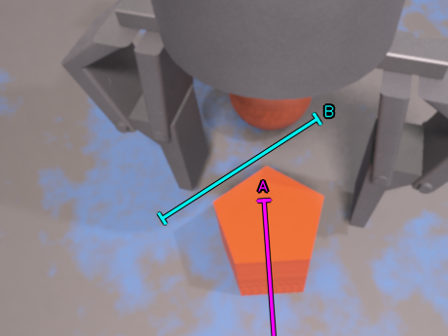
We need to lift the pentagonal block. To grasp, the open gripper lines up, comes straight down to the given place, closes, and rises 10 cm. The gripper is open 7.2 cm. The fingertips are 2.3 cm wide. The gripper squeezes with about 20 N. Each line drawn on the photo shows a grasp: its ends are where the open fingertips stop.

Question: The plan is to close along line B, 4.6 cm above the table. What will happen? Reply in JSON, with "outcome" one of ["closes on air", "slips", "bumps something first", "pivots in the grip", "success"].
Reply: {"outcome": "closes on air"}
